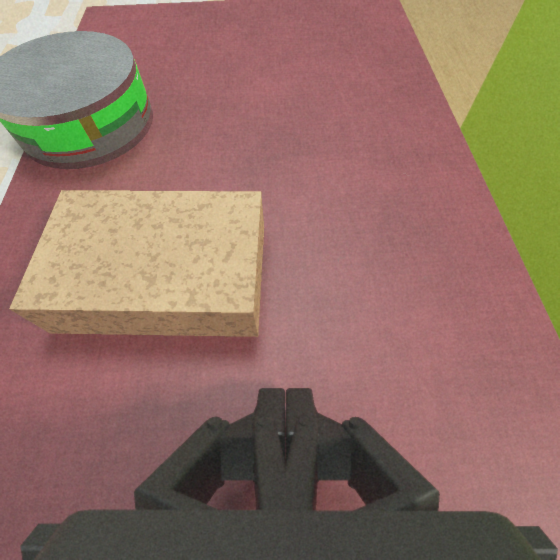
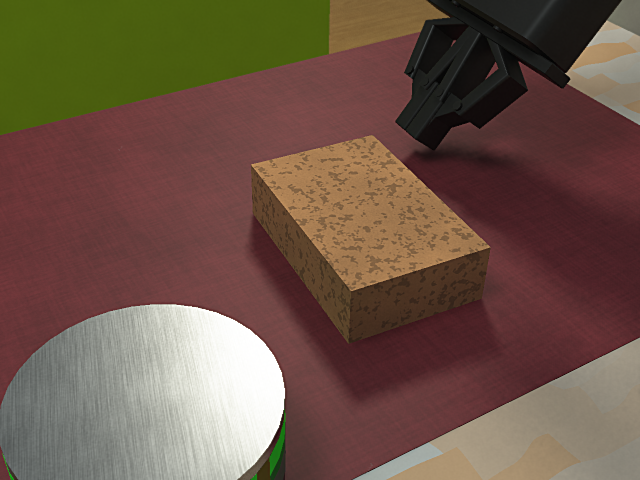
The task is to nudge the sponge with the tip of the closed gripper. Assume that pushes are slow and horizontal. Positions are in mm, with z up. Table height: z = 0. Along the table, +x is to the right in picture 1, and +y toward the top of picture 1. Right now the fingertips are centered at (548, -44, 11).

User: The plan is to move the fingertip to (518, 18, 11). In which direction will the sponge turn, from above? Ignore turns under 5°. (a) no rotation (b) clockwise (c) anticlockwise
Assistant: c

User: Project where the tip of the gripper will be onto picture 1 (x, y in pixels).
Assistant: (219, 268)

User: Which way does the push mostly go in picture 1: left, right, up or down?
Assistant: up

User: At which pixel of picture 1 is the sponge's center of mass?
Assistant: (156, 261)

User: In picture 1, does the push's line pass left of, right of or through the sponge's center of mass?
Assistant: Right of it

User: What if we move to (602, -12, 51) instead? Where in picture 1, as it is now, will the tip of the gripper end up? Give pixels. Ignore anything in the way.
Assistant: (452, 282)

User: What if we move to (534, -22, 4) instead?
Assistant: (251, 359)

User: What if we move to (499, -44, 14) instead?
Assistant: (153, 407)

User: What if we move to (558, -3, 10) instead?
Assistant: (308, 310)
